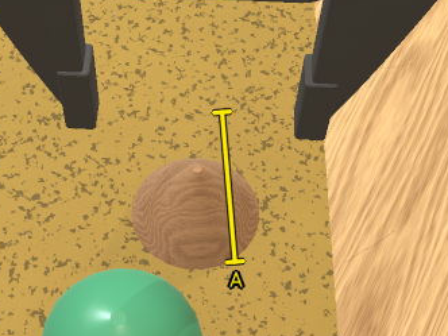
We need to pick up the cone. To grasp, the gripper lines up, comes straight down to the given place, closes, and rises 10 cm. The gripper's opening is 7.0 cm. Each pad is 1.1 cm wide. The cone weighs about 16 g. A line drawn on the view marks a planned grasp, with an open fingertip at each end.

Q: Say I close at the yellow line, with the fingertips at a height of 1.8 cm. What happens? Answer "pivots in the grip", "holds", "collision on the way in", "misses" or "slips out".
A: slips out
